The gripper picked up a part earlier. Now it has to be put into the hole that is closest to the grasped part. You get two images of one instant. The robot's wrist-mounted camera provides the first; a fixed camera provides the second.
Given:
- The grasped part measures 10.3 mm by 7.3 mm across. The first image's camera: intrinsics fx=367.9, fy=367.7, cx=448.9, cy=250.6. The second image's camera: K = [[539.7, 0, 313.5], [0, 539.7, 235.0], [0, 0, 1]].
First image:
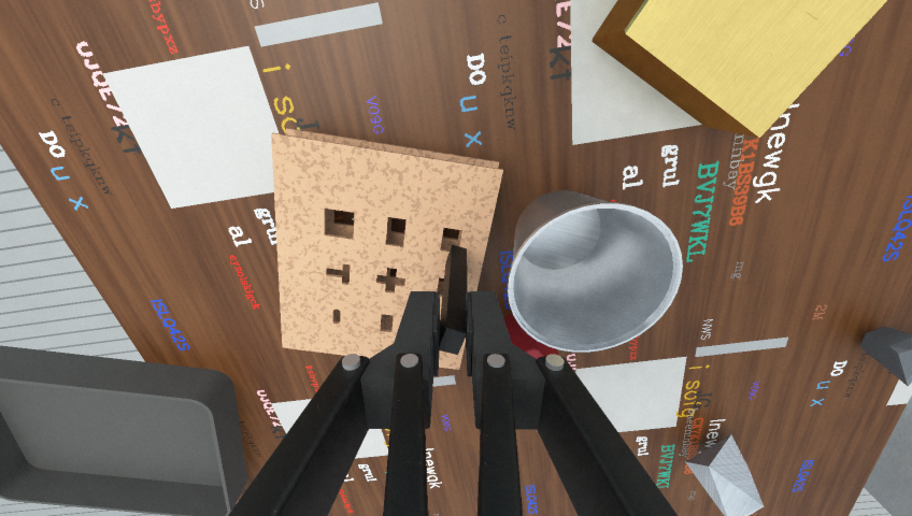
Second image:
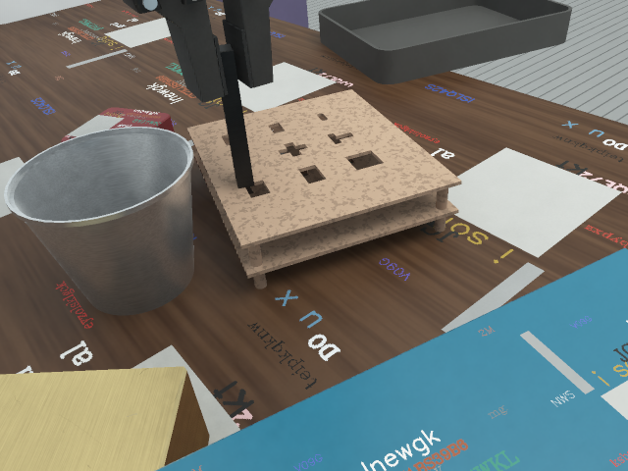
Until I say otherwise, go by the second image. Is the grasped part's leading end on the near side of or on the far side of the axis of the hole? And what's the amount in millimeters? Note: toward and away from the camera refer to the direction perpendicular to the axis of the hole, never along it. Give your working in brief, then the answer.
The second image: leading end at (245, 182), hole at (257, 188)
The first image: leading end at (456, 255), hole at (451, 240)
Let g be the gap along the axis, d the offset away from the second image's camera, and s the offset to the right in the second image
s ≈ -4.8 mm
In the second image it looks 3.7 mm out along the axis: 0.85 g + 0.53 d + 0.01 s = 3.7
In the first image it looks 7.1 mm out along the axis: 0.41 g + 0.86 d - 0.3 s = 7.1
Solving: g = 0.4 mm, d = 6.4 mm
Answer: far side, 6.4 mm
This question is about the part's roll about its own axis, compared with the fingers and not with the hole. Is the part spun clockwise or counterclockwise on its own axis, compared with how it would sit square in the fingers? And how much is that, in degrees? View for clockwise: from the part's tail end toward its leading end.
clockwise, 17 degrees
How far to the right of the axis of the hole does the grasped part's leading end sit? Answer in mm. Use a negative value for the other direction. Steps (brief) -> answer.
Leading end at (245, 182), hole at (257, 188)
Gap along the axis ≈ 0.5 mm
Pushed straight in, it lands at (245, 183)
Its miss has a component of 10.8 px left
Scale that way ≈ 2.27 px/mm
Offset = 10.8 / 2.27 = 4.8 mm
Answer: -4.8
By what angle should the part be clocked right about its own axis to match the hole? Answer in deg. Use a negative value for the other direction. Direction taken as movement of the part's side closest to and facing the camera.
+8
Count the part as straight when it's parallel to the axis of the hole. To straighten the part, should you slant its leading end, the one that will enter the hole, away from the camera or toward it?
away
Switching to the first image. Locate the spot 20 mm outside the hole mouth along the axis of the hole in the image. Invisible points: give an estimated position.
(451, 260)
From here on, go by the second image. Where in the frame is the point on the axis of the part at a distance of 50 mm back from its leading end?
(226, 70)
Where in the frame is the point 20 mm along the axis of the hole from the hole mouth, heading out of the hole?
(250, 148)
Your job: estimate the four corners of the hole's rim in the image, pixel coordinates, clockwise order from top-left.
(244, 185), (262, 180), (270, 192), (251, 198)
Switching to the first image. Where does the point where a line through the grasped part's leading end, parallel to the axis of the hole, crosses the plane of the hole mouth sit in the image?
(456, 255)
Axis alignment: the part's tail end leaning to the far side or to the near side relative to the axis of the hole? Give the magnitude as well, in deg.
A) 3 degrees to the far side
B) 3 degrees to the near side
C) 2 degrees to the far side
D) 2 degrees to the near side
A
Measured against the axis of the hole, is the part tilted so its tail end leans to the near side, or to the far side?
far side
